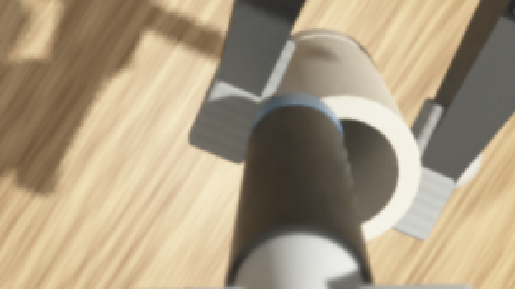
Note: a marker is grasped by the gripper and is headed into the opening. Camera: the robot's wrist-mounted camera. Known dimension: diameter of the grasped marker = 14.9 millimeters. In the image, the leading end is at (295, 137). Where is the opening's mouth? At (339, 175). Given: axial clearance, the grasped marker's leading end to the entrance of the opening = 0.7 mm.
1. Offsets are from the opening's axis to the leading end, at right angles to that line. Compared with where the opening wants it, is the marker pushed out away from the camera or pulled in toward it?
Pulled in

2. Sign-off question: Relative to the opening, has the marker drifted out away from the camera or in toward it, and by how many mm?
In toward the camera, 8 mm

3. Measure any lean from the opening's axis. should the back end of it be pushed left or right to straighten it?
right

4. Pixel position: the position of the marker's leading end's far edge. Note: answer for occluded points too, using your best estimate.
(303, 175)

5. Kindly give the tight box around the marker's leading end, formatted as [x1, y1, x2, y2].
[255, 98, 335, 176]

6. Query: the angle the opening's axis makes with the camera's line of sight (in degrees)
22°

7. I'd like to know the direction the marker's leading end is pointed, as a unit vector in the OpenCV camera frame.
[0.08, -0.35, 0.93]

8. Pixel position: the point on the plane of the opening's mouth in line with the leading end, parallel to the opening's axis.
(295, 136)
